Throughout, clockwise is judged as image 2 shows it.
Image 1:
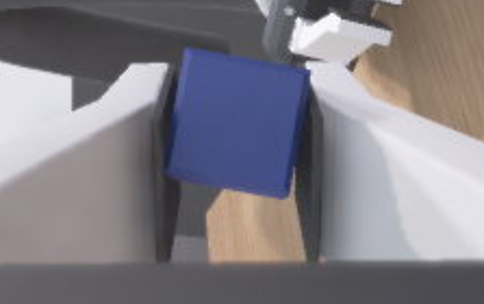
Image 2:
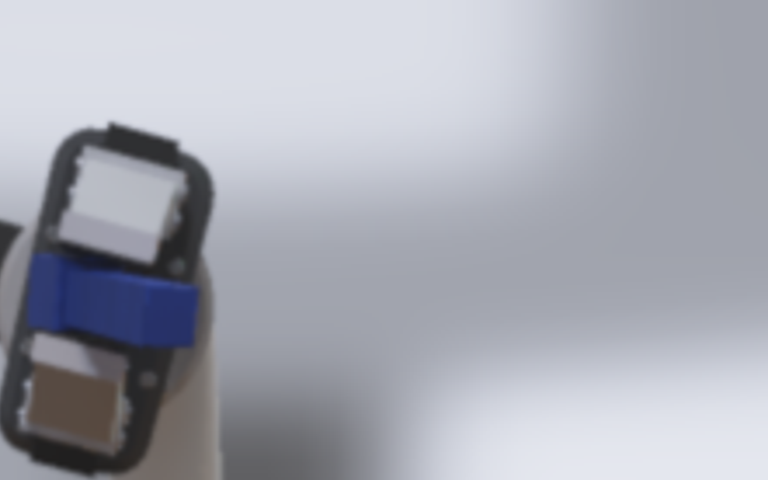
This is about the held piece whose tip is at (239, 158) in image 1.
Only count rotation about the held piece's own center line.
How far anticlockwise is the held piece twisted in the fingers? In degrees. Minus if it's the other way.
11

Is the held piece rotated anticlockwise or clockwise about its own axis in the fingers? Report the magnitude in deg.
11 deg anticlockwise

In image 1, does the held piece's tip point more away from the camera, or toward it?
away
